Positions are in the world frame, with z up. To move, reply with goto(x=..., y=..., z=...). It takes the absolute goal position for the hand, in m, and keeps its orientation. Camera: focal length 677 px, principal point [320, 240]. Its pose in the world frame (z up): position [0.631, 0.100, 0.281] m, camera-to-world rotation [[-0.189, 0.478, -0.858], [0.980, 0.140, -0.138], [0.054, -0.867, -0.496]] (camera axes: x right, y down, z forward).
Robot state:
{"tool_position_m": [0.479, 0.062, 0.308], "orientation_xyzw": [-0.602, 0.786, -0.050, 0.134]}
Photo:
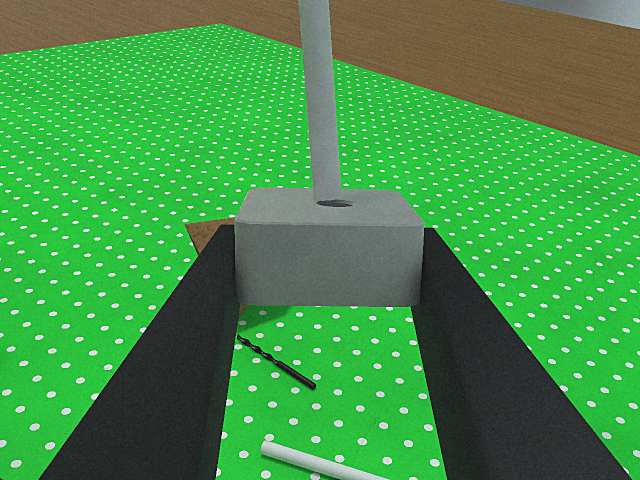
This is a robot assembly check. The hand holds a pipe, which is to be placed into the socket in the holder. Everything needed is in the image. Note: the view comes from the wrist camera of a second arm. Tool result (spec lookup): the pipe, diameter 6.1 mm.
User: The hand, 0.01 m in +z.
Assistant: goto(x=0.479, y=0.062, z=0.318)
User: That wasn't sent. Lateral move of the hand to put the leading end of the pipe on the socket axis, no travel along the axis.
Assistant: goto(x=0.481, y=0.064, z=0.309)
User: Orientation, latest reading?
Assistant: [-0.602, 0.786, -0.050, 0.134]
